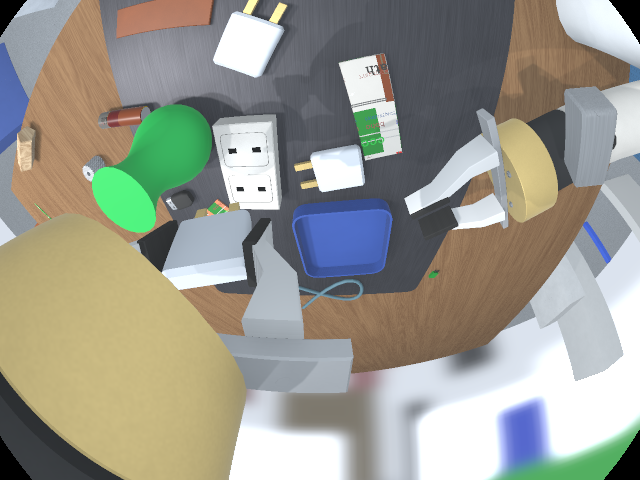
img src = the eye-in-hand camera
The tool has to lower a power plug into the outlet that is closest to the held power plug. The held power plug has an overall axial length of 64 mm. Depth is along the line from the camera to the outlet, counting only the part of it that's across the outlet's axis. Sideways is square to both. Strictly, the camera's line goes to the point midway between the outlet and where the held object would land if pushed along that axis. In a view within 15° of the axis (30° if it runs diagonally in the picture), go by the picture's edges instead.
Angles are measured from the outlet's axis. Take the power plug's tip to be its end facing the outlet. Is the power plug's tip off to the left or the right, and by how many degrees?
The left, 5.3°
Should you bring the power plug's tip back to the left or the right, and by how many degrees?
The right, 5.3°
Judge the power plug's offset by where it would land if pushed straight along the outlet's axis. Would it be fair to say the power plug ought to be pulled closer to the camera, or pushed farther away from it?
pulled
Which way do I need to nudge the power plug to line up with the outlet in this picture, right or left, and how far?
Left, 2.5 mm
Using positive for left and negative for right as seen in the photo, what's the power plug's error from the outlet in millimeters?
-2.5 mm
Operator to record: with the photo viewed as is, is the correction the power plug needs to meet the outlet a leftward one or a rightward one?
Leftward
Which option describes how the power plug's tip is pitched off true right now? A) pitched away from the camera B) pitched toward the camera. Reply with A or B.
A
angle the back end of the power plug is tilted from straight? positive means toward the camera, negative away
+18.0°
